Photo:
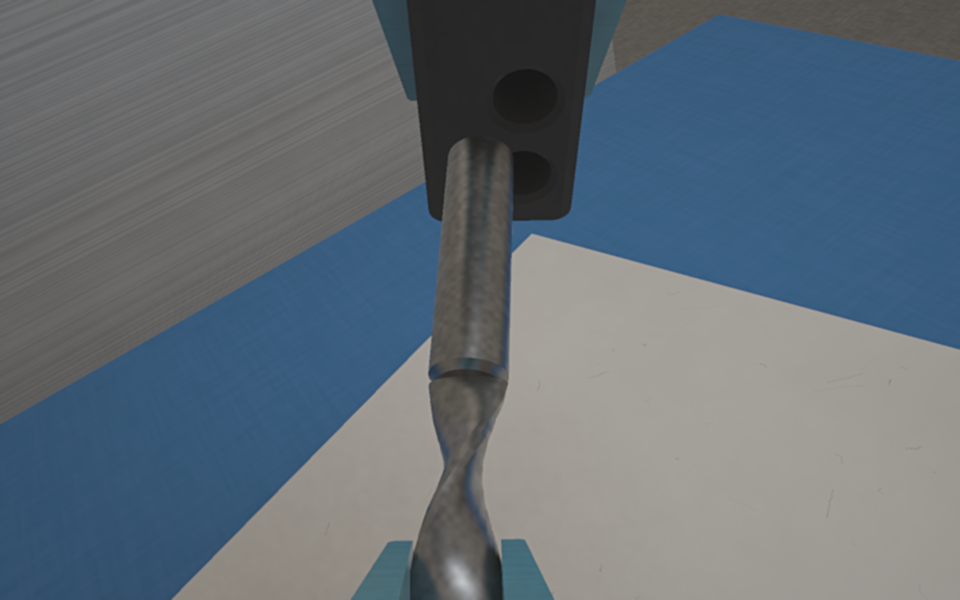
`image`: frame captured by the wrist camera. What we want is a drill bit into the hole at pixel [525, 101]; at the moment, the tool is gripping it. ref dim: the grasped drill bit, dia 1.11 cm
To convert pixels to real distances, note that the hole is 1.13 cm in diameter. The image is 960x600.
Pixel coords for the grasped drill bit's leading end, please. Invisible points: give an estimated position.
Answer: (481, 155)
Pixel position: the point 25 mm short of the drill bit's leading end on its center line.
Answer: (474, 275)
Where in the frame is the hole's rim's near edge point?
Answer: (524, 73)
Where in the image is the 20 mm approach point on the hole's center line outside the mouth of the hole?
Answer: (531, 180)
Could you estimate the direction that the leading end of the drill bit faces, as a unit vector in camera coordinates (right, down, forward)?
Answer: [0.04, -0.84, 0.55]
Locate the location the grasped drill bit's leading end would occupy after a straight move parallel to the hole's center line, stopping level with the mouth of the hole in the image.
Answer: (480, 122)
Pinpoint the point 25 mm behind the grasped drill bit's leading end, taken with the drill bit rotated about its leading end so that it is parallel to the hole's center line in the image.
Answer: (483, 267)
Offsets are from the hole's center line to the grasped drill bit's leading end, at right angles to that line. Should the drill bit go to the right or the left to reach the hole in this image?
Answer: The right
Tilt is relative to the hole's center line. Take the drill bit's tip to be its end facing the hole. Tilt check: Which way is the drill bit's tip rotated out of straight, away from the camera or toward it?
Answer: The tip is rotated 4° toward the camera.
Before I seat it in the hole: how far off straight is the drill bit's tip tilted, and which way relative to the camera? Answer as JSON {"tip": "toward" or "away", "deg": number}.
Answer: {"tip": "toward", "deg": 4}
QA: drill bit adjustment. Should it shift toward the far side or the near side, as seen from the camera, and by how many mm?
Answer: Near side, 3.7 mm
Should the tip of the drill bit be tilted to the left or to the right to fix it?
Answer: The tip should be tilted to the left.
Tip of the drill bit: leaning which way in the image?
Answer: Right
